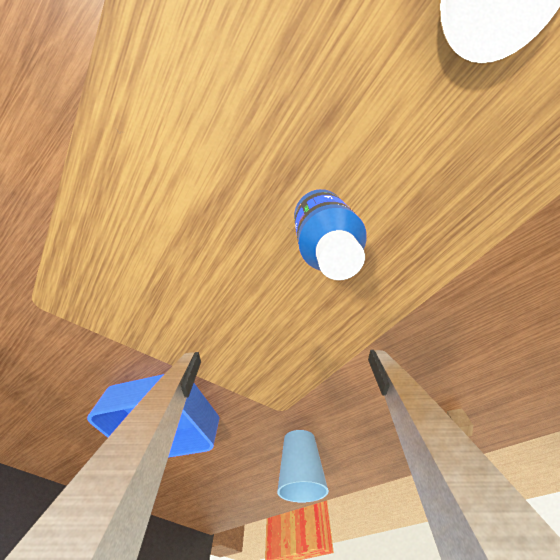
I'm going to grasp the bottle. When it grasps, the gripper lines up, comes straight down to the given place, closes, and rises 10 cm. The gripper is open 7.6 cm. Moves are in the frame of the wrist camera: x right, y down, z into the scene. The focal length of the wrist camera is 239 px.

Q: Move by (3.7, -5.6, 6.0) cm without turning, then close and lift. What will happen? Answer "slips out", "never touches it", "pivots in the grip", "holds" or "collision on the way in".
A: holds

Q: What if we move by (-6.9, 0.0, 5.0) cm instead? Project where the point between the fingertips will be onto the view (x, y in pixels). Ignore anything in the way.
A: (177, 331)

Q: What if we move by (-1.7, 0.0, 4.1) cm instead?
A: (254, 334)
